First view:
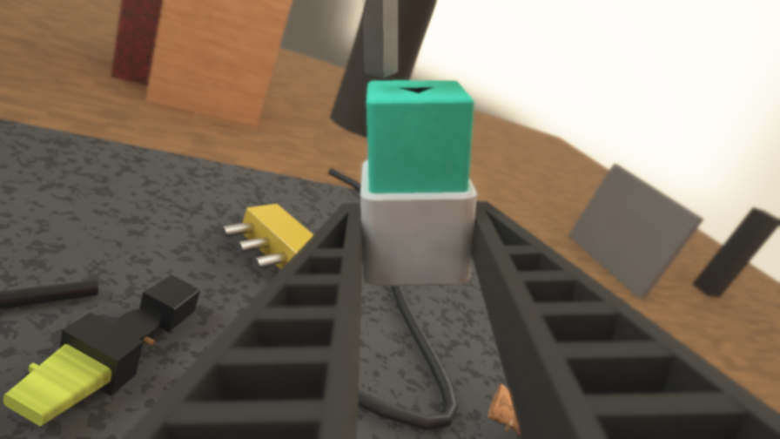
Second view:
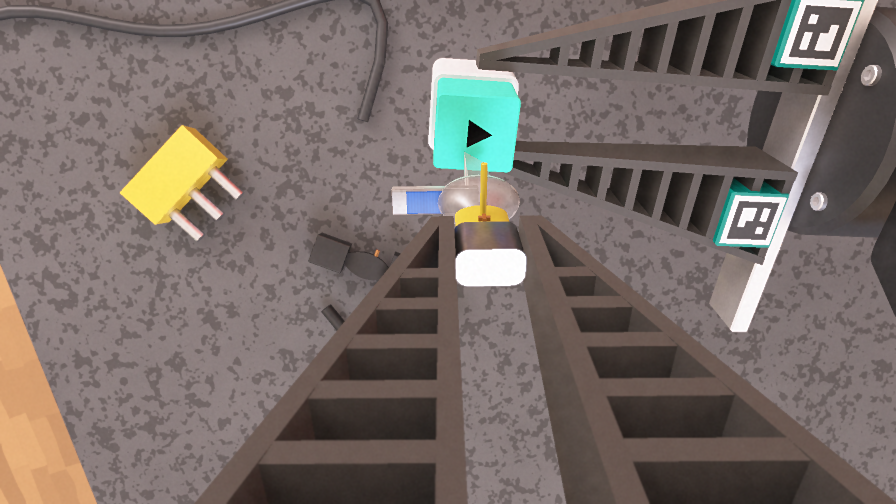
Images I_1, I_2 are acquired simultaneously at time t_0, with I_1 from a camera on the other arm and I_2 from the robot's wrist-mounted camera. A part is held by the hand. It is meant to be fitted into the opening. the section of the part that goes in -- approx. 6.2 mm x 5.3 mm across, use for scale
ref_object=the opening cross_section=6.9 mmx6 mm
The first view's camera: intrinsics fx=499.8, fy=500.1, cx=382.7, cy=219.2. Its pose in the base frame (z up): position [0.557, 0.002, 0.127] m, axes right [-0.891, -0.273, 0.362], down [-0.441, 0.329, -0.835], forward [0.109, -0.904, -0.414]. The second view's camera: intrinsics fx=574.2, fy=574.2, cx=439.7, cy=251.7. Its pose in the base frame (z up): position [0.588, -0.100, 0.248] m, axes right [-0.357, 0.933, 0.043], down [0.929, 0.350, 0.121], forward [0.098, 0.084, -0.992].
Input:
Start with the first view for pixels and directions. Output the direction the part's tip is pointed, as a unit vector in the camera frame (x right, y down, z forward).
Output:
[0.01, 0.90, 0.44]
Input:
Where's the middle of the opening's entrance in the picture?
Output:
[416, 89]
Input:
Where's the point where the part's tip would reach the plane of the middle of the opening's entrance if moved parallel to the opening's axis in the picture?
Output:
[382, 89]
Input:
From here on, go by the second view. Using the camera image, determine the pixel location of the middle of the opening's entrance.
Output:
[475, 134]
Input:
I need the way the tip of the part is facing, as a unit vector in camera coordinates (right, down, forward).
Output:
[-0.02, -0.48, 0.88]
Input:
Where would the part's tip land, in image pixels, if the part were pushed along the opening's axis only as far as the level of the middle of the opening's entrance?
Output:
[471, 159]
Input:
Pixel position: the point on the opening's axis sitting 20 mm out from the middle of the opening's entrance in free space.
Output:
[481, 163]
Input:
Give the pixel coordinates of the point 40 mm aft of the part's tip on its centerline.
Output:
[486, 242]
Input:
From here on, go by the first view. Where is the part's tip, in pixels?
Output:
[381, 74]
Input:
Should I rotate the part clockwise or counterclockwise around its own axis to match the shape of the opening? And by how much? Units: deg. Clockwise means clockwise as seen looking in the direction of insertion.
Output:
clockwise, 4°
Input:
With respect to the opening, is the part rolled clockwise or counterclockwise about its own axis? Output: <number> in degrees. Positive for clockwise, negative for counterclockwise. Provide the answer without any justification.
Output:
-4
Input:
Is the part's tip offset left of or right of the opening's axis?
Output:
left
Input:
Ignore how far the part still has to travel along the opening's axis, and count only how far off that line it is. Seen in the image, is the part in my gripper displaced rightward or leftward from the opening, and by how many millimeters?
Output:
Leftward, 6.4 mm
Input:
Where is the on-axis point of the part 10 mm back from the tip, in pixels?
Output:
[381, 15]
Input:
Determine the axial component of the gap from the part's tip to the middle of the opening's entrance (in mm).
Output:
2.6 mm
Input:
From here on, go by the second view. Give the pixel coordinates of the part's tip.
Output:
[471, 163]
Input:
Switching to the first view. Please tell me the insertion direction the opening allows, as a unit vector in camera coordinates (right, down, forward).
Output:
[0.01, 0.90, 0.43]
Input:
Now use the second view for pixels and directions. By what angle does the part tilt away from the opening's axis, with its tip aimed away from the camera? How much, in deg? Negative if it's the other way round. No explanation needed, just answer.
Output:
0
